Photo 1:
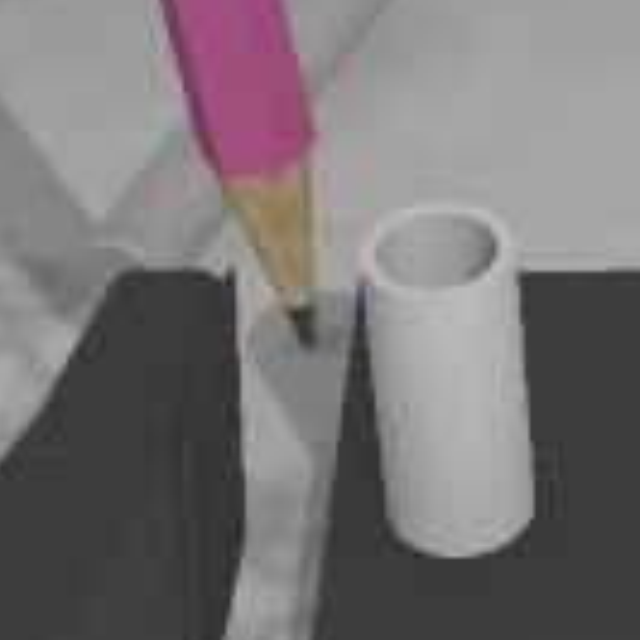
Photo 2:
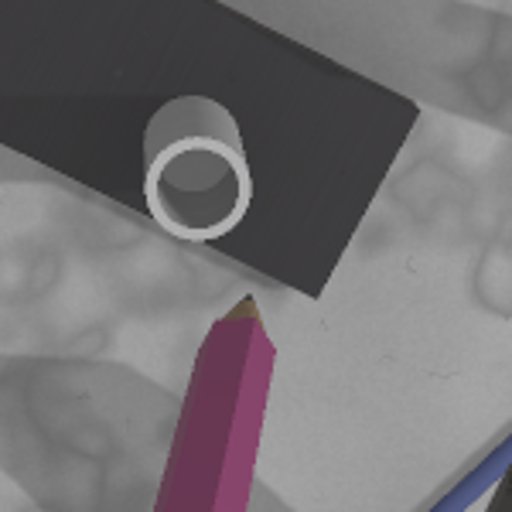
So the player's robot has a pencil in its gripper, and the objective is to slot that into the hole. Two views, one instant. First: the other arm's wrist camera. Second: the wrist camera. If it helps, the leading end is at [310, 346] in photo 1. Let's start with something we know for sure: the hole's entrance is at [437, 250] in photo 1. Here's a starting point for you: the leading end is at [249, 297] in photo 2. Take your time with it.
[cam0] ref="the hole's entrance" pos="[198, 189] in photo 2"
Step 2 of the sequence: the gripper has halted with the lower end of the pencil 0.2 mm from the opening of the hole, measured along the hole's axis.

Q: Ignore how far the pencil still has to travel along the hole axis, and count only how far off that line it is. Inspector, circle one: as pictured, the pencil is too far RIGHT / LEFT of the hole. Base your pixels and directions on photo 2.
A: Right
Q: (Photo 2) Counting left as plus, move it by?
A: 6.7 mm
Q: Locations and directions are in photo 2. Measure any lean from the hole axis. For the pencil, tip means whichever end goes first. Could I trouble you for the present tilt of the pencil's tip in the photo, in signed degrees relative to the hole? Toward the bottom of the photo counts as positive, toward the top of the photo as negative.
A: -4°
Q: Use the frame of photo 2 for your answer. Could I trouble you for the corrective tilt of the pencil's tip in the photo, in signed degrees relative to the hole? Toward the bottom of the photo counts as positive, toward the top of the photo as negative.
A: +4°
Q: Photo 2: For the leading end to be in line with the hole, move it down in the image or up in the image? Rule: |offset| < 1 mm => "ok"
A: Up
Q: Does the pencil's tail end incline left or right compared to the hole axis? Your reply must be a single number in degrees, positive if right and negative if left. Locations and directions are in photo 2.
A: -7
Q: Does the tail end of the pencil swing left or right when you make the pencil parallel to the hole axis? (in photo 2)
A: Right
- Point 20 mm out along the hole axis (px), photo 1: [419, 59]
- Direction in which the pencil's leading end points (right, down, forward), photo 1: [0.17, 0.86, 0.48]
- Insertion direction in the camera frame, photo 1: [0.05, 0.83, 0.56]
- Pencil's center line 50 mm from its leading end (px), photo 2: [213, 449]
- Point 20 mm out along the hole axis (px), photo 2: [203, 225]
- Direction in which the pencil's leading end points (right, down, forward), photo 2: [0.13, -0.34, 0.93]
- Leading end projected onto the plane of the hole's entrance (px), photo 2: [249, 297]
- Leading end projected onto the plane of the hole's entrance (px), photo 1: [310, 348]
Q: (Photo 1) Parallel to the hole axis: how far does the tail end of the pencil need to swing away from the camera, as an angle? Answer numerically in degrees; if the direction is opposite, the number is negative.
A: -6
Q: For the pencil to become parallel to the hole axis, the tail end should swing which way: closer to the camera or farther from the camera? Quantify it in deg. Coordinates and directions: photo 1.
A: Closer, 6 degrees
